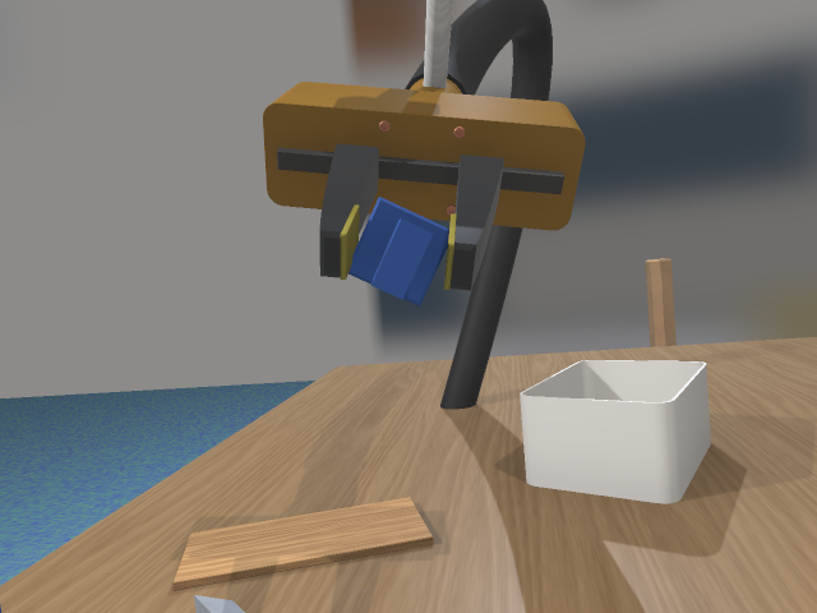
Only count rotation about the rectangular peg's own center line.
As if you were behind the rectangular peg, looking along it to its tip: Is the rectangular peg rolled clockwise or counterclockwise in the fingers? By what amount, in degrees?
20° counterclockwise
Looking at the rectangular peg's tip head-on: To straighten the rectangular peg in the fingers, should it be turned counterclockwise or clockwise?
Counterclockwise
